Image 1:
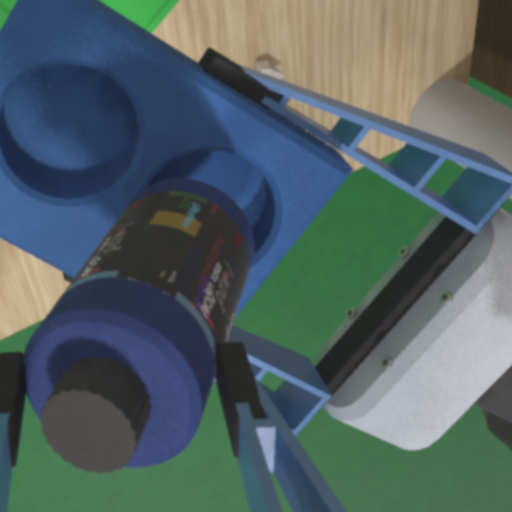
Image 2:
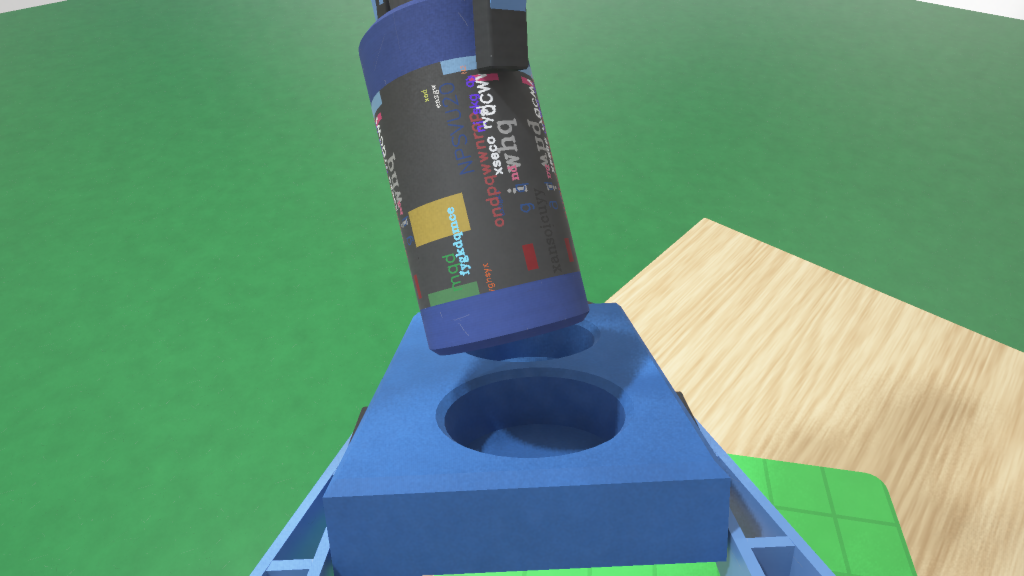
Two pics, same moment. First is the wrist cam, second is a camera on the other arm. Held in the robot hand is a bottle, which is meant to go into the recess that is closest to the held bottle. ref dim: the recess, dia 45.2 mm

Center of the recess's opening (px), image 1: [207, 216]
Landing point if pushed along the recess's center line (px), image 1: [181, 217]
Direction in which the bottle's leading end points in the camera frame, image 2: [0.23, 0.97, -0.02]
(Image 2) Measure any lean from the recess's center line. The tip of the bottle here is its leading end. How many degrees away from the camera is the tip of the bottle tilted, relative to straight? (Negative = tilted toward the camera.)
-16°
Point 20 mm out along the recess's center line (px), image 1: [216, 243]
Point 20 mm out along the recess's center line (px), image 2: [530, 330]
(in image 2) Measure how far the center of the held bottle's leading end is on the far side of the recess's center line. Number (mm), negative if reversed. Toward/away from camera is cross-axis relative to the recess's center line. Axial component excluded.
7.2
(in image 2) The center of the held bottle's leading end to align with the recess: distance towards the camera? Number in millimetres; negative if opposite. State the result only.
7.2
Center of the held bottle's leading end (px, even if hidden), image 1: [187, 238]
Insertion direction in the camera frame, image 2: [0.05, 0.97, 0.26]
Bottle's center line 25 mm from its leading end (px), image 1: [167, 276]
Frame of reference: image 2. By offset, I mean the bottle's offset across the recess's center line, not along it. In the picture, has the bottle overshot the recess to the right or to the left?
It has overshot to the left.
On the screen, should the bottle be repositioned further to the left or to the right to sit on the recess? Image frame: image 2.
It should be repositioned further to the right.
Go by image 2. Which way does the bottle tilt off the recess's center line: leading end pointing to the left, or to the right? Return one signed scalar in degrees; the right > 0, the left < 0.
11
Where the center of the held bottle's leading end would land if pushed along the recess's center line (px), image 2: [514, 394]
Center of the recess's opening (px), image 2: [533, 405]
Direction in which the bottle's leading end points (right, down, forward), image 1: [0.33, -0.37, 0.87]
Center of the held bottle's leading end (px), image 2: [511, 336]
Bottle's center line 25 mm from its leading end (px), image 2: [488, 241]
